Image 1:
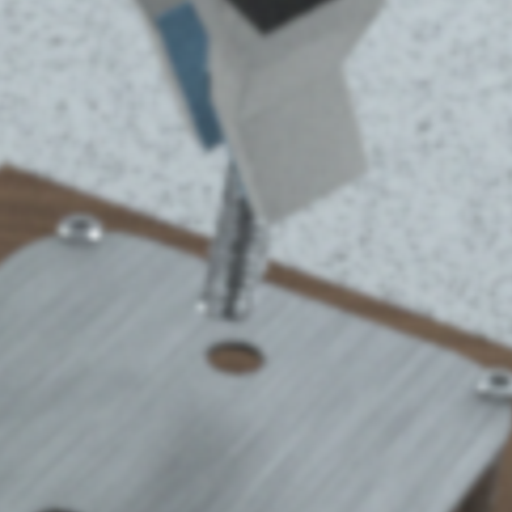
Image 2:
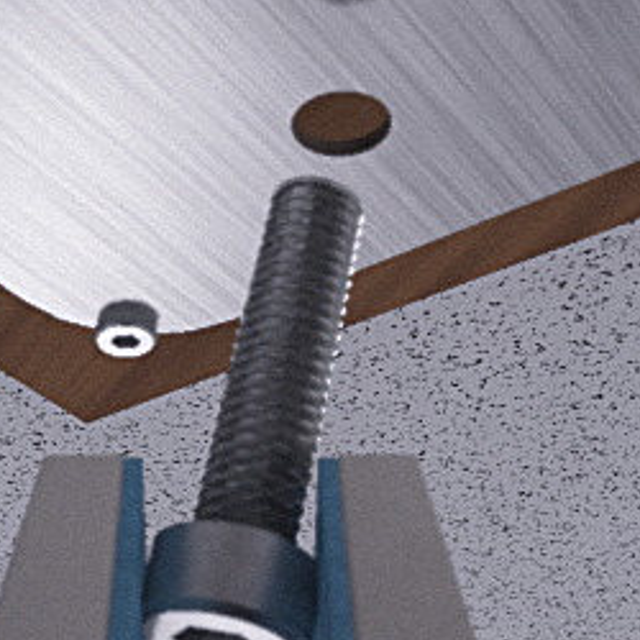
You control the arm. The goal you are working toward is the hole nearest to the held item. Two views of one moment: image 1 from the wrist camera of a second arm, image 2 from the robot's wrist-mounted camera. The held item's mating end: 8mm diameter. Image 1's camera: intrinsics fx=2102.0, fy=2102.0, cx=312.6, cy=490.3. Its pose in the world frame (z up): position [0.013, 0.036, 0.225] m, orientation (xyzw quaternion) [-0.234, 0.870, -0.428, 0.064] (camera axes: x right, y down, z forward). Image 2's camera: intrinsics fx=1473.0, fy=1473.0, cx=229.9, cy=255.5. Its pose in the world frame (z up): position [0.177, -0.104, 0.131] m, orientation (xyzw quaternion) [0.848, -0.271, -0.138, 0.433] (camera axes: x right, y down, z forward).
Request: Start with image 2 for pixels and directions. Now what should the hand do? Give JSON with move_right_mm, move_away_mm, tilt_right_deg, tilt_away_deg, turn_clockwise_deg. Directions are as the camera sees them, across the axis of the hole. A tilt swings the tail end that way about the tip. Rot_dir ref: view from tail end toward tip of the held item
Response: {"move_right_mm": 2.4, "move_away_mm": 3.8, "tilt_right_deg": 12, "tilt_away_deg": 0, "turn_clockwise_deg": 0}

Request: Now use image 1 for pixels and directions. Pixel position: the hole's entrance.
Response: (235, 357)

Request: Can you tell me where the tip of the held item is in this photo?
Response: (226, 306)

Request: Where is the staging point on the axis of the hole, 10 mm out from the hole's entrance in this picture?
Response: (239, 301)

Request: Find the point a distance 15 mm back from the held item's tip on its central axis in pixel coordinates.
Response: (243, 229)

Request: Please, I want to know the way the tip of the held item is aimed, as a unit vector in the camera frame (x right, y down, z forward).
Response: [-0.19, 0.64, 0.74]

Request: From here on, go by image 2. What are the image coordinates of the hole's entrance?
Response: (341, 124)

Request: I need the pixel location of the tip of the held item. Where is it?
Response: (317, 203)

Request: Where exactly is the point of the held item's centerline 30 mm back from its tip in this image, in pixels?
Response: (245, 530)

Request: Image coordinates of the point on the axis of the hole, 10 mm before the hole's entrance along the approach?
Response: (346, 213)

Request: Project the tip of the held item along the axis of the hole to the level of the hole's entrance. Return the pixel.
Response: (312, 98)

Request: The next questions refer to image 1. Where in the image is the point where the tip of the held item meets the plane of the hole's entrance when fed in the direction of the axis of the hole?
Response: (221, 372)
